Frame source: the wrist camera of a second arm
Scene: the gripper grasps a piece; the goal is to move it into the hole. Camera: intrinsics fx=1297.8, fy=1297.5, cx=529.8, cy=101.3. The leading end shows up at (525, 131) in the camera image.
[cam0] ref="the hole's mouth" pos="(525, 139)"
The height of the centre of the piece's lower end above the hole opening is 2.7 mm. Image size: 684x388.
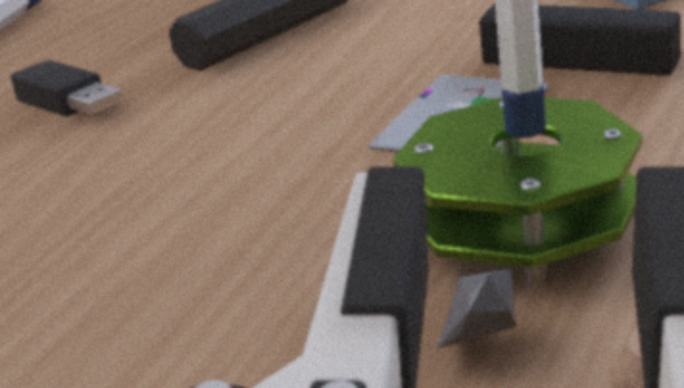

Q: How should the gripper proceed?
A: It's lined up and straight, so push it straight in.
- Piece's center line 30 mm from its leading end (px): (517, 18)
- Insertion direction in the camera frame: [0.06, 0.91, 0.41]
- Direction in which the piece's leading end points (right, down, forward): [0.06, 0.91, 0.41]
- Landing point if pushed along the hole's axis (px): (526, 140)
